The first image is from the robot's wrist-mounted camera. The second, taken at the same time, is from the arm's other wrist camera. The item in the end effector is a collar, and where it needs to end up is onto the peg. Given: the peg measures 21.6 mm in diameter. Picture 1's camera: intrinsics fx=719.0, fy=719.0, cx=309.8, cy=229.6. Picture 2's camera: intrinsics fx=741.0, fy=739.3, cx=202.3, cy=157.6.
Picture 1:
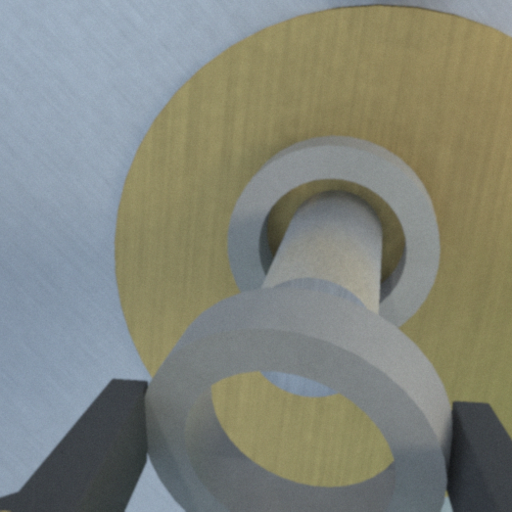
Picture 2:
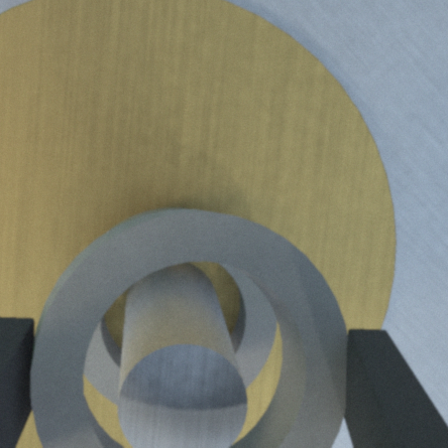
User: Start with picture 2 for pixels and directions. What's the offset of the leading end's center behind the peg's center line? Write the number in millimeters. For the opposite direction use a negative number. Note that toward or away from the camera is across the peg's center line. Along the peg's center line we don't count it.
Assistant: -10.4
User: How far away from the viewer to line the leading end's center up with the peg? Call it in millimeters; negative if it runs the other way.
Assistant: 10.4
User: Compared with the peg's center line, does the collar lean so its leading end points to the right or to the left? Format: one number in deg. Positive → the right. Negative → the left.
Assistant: -9
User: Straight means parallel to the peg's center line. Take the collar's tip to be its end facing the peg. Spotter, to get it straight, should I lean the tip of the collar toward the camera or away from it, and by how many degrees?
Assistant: Toward the camera, 8°
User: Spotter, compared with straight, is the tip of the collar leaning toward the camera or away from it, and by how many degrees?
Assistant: Away from the camera, 8°
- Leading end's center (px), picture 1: (305, 411)
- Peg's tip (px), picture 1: (310, 339)
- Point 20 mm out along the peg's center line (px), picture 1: (294, 405)
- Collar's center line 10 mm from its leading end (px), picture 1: (289, 455)
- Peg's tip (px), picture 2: (183, 406)
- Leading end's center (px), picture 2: (183, 357)
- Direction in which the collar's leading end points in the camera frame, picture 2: [-0.21, 0.03, 0.98]
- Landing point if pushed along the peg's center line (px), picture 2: (182, 345)
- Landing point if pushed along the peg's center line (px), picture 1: (309, 395)
